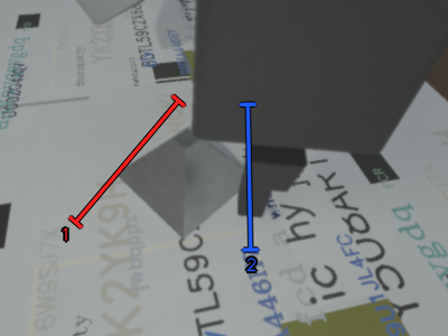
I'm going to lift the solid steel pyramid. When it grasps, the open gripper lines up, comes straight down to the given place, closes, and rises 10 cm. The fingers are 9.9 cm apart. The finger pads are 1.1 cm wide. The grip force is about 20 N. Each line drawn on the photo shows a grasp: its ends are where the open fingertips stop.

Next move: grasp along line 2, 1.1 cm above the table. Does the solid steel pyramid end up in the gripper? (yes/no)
no
